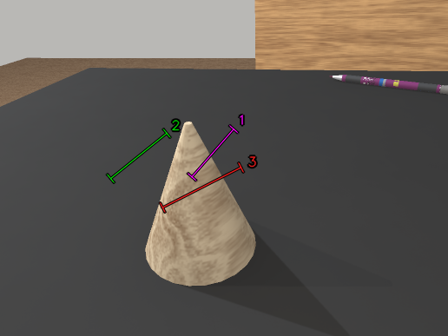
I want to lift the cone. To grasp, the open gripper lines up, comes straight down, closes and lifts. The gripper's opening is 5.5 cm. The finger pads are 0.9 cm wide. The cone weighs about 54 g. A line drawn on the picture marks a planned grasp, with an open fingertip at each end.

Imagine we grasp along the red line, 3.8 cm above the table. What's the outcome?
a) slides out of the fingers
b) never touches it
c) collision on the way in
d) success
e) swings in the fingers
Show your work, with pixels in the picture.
Open fingertips: (162, 207) and (241, 167)
Way in: clear.
The fingers overlap it by 3.8 cm from their tips.
Width at the pads: 3.3 cm
Once gripped, the pads press on it about 20° from head-on.
Weight: about 54 g
Center of mass: (197, 214), 0.2 cm horizontally from the middle of where it's gripped
The pads can hold that.
Answer: d
